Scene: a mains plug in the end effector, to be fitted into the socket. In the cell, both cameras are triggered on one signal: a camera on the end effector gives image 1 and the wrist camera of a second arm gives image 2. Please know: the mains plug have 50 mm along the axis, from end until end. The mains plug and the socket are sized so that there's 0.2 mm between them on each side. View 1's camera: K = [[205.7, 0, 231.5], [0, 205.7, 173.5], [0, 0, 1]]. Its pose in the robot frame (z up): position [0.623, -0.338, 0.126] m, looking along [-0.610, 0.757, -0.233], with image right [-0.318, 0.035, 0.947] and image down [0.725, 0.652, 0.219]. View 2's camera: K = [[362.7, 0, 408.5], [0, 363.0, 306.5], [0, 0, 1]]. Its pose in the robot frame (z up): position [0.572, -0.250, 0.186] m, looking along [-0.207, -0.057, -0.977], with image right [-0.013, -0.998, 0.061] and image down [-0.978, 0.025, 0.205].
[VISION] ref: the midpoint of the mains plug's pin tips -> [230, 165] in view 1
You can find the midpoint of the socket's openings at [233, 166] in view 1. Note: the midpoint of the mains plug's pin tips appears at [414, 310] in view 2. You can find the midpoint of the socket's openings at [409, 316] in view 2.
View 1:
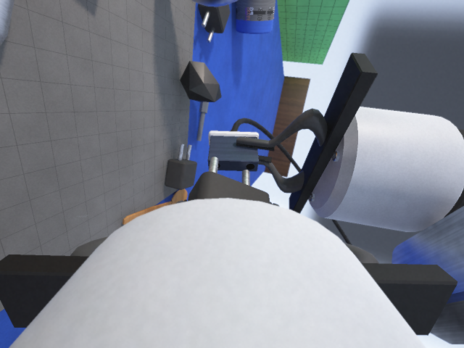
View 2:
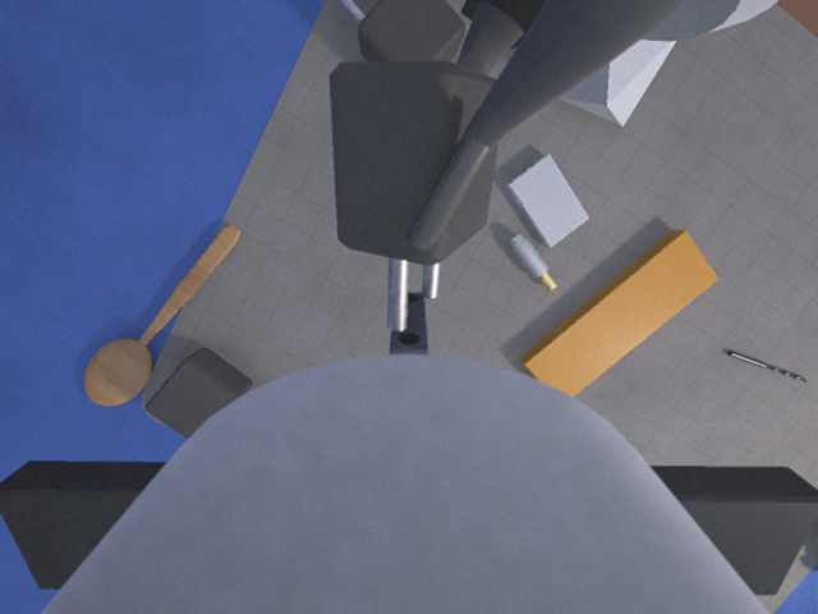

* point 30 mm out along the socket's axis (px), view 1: [232, 214]
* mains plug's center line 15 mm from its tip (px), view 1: [229, 187]
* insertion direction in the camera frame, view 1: [0.01, -0.76, 0.65]
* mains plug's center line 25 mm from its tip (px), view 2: [420, 209]
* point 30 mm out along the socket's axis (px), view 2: [410, 192]
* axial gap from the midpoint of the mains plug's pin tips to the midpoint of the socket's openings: 0.9 mm
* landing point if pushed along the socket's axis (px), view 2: [414, 314]
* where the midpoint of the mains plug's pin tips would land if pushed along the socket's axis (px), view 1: [230, 164]
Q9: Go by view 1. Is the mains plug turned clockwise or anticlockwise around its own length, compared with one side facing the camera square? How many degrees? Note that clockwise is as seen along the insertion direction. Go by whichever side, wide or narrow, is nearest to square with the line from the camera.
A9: 25° clockwise
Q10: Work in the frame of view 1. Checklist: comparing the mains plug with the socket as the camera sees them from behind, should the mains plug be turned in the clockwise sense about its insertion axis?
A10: No
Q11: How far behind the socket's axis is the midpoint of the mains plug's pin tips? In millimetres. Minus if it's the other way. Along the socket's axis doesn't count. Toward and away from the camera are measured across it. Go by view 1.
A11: -1.3
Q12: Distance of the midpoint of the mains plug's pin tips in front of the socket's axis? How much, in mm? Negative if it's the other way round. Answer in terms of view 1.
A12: 1.3
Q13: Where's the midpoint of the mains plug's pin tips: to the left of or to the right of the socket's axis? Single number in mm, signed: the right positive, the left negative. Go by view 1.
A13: -1.3
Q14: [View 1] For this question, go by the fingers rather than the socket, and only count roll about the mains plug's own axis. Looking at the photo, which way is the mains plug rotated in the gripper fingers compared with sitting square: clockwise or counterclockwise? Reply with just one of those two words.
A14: clockwise
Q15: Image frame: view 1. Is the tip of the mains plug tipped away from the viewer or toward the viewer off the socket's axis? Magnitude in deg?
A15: 2° away
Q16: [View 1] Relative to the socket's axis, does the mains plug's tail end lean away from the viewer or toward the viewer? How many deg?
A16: 2° toward
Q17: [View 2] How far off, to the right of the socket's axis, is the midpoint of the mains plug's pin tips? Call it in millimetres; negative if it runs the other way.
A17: 1.3
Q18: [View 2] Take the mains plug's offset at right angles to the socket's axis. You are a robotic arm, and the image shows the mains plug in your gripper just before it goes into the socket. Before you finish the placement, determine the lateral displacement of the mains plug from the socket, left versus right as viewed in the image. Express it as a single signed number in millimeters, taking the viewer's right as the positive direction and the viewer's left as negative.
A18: +1.3 mm
